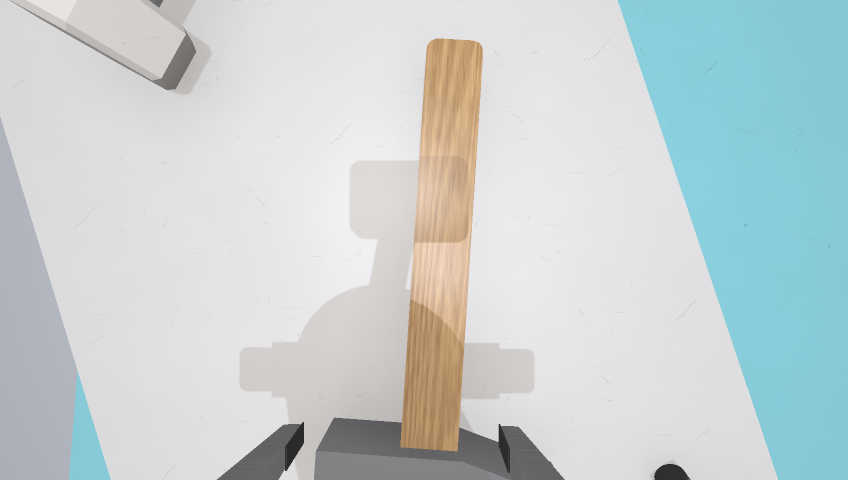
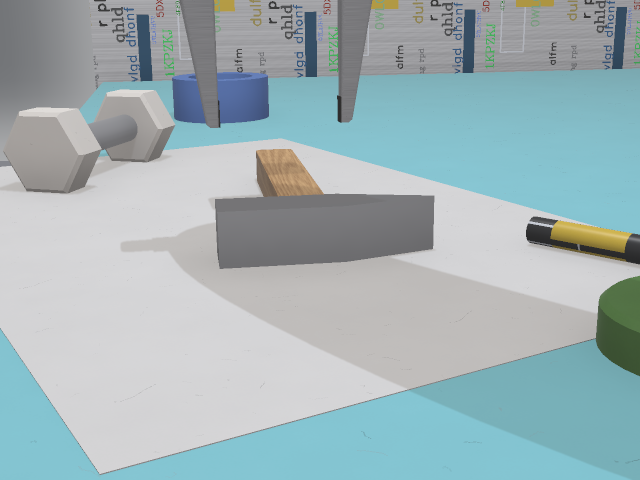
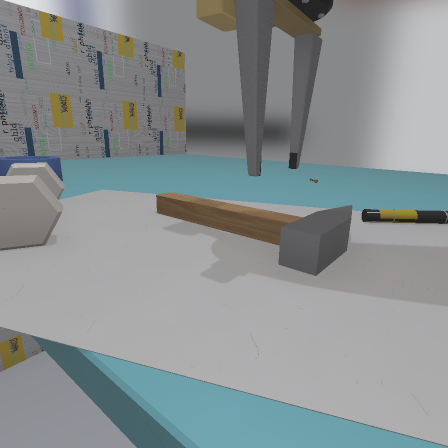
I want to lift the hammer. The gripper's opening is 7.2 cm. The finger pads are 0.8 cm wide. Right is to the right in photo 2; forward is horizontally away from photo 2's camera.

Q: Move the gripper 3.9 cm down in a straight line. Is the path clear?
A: Yes
